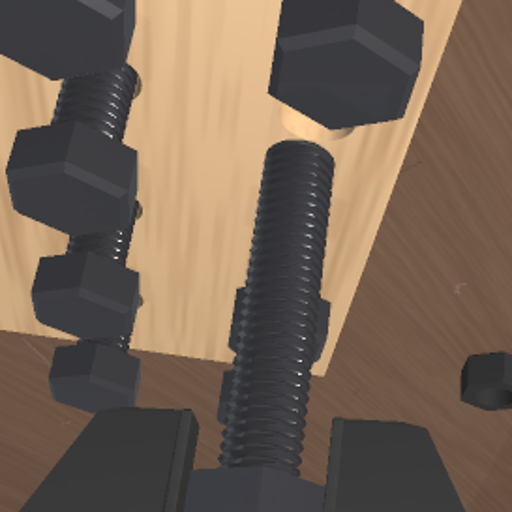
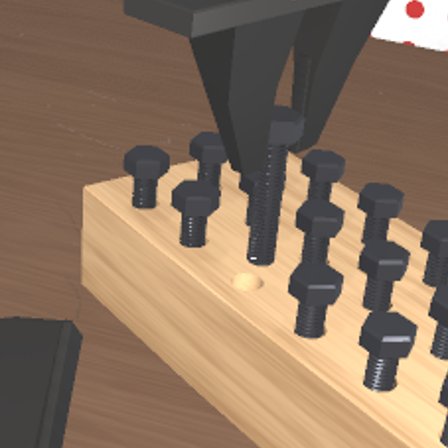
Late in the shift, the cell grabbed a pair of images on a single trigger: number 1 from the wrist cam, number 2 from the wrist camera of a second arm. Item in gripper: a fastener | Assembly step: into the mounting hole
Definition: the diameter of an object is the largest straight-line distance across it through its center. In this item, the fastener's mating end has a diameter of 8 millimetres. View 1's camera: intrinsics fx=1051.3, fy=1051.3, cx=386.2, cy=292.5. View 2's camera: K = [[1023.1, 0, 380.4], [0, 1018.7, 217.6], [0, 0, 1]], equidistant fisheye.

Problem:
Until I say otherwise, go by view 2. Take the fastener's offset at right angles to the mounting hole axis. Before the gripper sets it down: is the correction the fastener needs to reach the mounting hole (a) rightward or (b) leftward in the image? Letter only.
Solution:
b
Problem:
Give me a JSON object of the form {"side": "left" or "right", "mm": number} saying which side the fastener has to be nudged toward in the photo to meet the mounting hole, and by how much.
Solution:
{"side": "left", "mm": 3}
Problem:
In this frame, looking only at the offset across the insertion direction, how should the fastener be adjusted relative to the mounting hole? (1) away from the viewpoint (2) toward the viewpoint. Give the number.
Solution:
1
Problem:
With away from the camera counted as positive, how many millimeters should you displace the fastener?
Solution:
1 mm
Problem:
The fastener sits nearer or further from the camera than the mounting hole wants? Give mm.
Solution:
Nearer, 1 mm.
